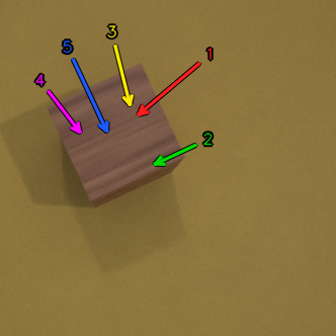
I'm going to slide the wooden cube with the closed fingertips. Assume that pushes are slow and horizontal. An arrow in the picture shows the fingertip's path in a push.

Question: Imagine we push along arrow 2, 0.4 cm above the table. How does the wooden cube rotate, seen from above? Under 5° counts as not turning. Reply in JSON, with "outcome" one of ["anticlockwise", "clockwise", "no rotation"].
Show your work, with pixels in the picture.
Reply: The push goes from (195, 145) to (155, 163).
In the picture, it goes mostly left.
The center of mass is at (115, 143). Projected to the push's height, it's at (115, 150).
The push's line passes below the center of mass.
Pushing left, below the center of mass, turns it clockwise.
Answer: {"outcome": "clockwise"}
